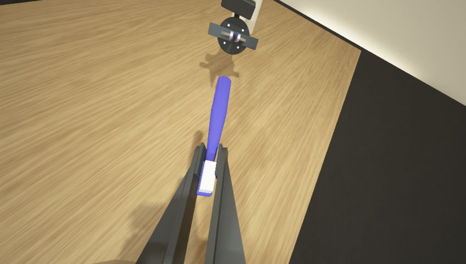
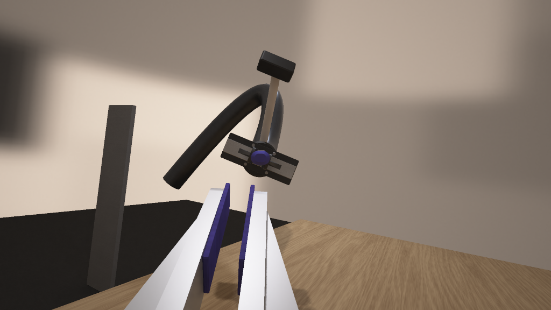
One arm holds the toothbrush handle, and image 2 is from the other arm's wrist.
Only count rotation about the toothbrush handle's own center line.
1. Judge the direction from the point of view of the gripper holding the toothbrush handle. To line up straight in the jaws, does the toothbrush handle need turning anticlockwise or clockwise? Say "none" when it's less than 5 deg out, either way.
Anticlockwise
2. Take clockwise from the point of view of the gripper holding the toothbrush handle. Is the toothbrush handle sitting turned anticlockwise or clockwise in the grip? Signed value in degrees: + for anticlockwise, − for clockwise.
-20
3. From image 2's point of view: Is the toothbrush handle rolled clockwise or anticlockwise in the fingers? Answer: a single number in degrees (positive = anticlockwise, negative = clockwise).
20
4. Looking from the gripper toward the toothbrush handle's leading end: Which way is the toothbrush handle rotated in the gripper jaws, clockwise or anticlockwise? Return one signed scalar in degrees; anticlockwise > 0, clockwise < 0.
-20
